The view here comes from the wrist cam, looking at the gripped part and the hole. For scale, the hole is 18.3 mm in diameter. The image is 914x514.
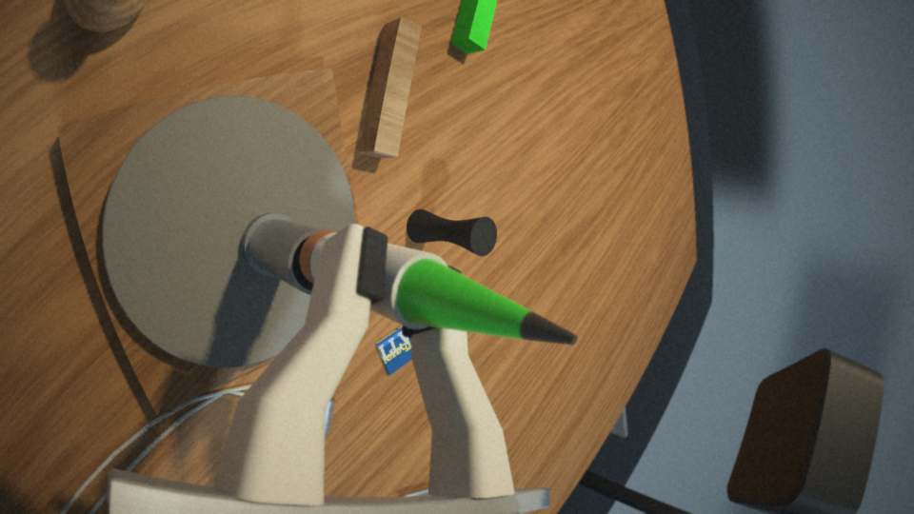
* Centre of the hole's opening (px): [318, 262]
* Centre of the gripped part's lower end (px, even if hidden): [323, 257]
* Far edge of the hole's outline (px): [342, 271]
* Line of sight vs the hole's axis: 28°
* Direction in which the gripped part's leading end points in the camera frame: [-0.70, -0.16, 0.70]
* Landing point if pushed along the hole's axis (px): [321, 256]
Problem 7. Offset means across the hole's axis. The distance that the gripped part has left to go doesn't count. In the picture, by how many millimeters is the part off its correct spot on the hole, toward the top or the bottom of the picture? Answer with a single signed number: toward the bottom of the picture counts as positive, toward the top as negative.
-2.0 mm
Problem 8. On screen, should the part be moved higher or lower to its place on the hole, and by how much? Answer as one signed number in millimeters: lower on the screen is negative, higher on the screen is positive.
-2.0 mm
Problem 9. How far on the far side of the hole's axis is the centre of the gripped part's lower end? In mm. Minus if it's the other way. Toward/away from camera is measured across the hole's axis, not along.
0.3
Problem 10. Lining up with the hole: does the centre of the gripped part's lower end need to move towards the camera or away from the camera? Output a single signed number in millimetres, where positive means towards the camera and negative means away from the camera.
0.3
